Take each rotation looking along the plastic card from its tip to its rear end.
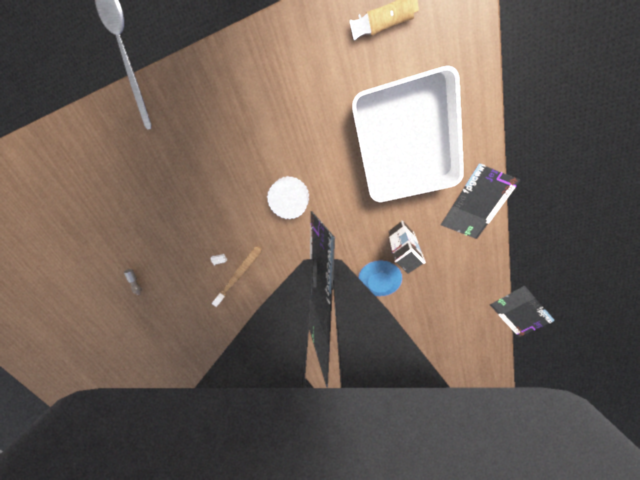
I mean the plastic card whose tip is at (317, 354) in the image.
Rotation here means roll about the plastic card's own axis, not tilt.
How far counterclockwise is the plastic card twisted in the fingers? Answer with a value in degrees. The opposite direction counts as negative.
-13
